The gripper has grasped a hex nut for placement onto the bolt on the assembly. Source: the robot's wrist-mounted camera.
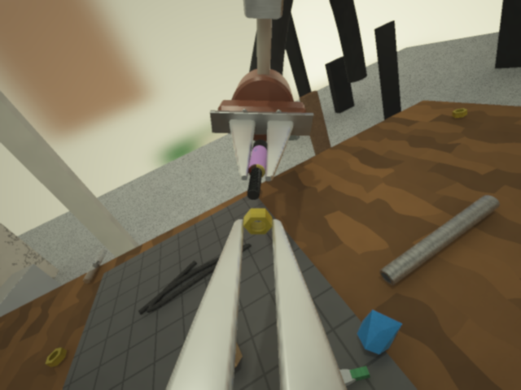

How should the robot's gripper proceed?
Swing the hex nut's tail end 4° to the left and 3° toward the viewer, pivoting on its leading end. Shift the hex nut 4 mm to the left and 3 mm away from the viewer. Then guide it straight on.
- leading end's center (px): (258, 216)
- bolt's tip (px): (253, 195)
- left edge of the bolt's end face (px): (246, 194)
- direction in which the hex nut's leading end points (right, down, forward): [0.00, -0.65, 0.76]
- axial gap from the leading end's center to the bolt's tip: 21 mm
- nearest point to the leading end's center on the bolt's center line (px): (249, 219)
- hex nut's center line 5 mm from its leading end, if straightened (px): (257, 223)
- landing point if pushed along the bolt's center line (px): (260, 192)
